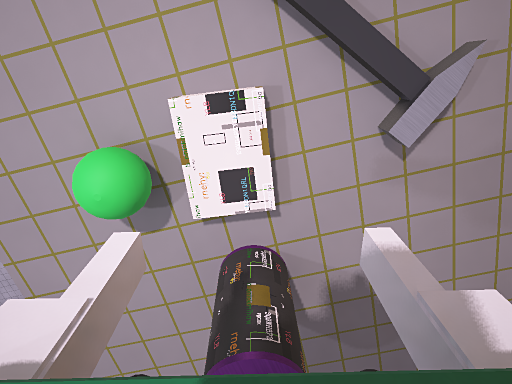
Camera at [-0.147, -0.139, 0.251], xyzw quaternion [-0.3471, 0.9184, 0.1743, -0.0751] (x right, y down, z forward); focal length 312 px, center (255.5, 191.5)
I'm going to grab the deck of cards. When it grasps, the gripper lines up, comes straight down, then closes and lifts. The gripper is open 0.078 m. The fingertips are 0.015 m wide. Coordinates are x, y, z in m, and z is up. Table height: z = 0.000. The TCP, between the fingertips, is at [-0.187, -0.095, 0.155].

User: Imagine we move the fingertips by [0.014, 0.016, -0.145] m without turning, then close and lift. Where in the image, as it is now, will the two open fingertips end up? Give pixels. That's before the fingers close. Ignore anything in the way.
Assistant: [176, 153] and [274, 151]

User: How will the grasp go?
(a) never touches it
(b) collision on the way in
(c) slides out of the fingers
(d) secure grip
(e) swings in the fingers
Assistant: d

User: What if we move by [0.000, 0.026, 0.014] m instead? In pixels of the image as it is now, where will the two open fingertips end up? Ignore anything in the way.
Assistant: [86, 323] and [317, 318]

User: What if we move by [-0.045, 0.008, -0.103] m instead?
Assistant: [237, 214] and [346, 212]

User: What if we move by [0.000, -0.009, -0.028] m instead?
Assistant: [176, 201] and [356, 198]

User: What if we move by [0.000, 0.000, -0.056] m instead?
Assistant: [177, 191] and [326, 189]
